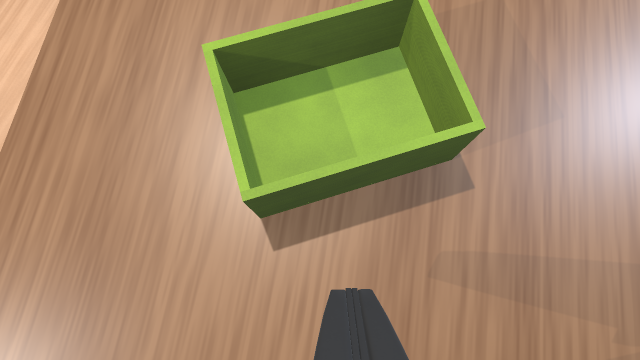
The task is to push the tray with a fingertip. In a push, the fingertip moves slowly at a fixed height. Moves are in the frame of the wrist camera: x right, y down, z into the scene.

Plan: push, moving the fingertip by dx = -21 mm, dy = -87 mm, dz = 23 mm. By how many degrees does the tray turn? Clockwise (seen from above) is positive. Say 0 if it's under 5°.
32

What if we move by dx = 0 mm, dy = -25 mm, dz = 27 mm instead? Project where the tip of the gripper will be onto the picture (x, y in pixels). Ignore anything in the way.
[345, 223]

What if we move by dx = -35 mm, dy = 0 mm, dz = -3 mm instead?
[256, 301]

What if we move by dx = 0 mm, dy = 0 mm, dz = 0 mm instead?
[351, 299]

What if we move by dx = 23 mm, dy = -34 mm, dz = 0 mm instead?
[411, 209]

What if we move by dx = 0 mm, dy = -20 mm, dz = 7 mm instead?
[349, 242]
